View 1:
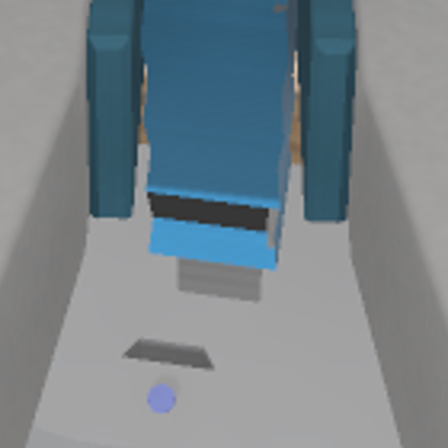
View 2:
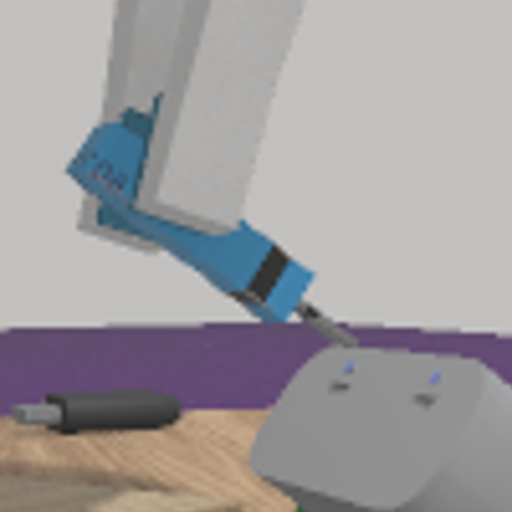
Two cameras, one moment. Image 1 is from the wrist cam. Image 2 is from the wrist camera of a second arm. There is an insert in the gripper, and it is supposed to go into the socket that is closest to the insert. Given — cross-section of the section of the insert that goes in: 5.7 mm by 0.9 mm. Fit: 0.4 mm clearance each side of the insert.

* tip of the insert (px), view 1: (220, 291)
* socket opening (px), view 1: (169, 353)
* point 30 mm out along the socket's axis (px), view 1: (164, 141)
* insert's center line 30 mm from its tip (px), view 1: (223, 35)
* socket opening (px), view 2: (422, 400)
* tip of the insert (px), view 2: (348, 344)
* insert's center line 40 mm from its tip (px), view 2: (122, 171)
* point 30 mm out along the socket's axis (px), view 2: (262, 272)
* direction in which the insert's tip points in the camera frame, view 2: [0.74, 0.57, 0.36]
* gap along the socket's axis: 1.2 cm
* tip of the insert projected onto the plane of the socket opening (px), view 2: (411, 394)
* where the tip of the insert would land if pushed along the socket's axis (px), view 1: (218, 368)
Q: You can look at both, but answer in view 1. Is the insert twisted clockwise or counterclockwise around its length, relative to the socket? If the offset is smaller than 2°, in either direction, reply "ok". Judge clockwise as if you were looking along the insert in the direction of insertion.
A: ok
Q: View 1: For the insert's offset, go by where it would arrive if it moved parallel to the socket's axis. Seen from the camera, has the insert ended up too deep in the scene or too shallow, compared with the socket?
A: Too shallow
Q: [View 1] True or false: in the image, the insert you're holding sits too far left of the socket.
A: False
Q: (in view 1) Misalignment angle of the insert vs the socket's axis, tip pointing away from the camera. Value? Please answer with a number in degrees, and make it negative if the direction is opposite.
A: -1.3
